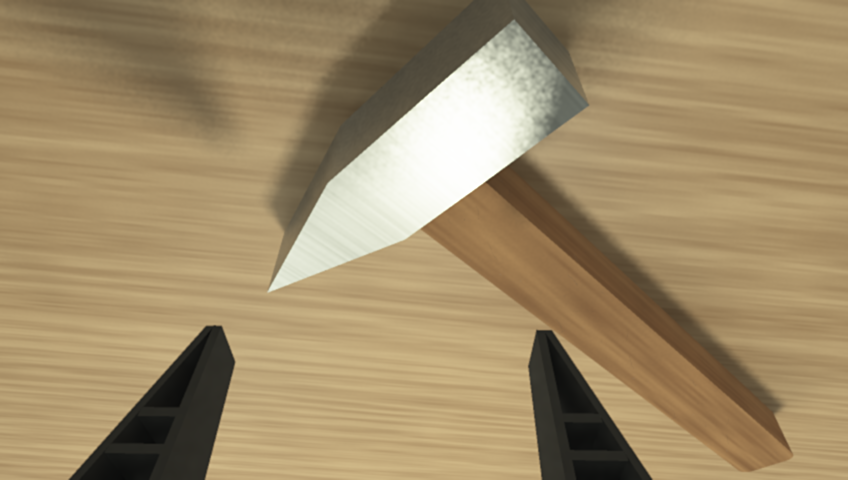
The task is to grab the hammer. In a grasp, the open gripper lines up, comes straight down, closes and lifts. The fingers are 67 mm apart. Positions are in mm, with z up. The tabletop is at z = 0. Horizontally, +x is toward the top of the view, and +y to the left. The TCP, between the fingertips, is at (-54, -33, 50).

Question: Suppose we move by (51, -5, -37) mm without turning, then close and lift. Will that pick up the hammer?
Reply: No

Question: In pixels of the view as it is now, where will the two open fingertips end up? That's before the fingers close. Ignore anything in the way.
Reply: (243, 49) and (568, 52)

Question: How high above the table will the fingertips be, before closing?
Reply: 14 mm

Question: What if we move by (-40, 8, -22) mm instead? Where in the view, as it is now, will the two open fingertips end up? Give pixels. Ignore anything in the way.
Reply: (254, 364) and (478, 367)

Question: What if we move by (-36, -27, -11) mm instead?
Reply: (365, 390) and (605, 394)

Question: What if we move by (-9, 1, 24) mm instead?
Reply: (202, 467) and (534, 472)
